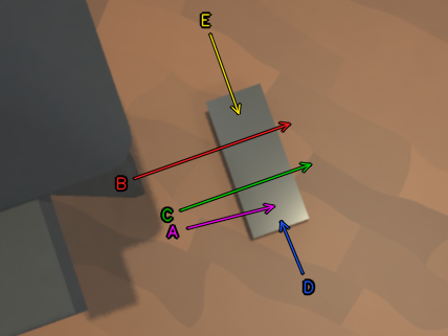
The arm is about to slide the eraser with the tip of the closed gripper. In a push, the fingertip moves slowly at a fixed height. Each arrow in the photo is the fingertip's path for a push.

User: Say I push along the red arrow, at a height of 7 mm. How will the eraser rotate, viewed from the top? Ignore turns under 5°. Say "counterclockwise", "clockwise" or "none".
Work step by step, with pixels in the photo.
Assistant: The push goes from (134, 178) to (289, 124).
In the photo, it goes mostly right.
The center of mass is at (257, 163).
The push's line passes above the center of mass.
Pushing right, above the center of mass, turns it clockwise.
Answer: clockwise
